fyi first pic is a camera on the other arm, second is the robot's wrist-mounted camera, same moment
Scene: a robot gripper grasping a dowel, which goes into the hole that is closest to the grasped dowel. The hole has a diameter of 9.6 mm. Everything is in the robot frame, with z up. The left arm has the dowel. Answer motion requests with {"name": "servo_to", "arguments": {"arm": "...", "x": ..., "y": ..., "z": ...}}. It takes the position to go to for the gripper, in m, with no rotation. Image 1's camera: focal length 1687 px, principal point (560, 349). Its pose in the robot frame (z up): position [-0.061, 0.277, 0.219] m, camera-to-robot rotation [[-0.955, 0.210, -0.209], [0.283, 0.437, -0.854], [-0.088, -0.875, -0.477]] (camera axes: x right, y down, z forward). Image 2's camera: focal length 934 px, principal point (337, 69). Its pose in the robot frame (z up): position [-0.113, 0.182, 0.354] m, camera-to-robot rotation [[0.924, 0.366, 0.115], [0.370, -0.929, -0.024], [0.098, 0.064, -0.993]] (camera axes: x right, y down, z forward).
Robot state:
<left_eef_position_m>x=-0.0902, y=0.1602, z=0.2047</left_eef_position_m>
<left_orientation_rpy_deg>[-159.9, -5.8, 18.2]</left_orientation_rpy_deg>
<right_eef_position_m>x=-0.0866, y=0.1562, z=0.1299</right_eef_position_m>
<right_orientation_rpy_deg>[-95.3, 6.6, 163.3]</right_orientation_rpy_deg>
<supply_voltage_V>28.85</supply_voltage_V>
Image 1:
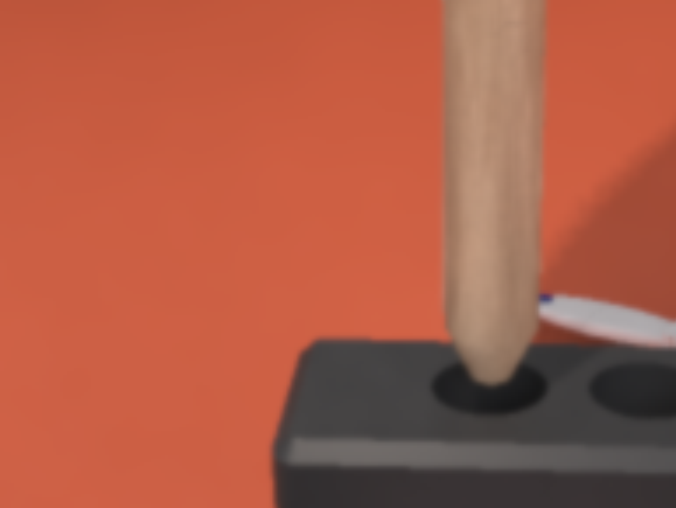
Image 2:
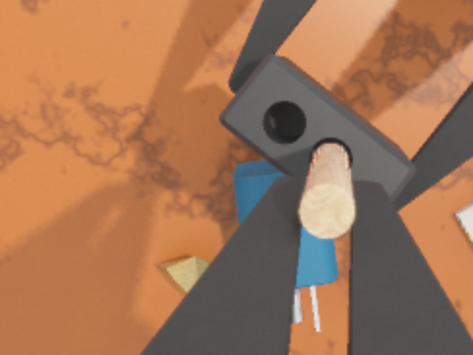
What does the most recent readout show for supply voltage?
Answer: 28.85 V
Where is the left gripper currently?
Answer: x=-0.0902, y=0.1602, z=0.2047
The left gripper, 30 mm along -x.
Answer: {"name": "servo_to", "arguments": {"arm": "left", "x": -0.1202, "y": 0.1602, "z": 0.2047}}
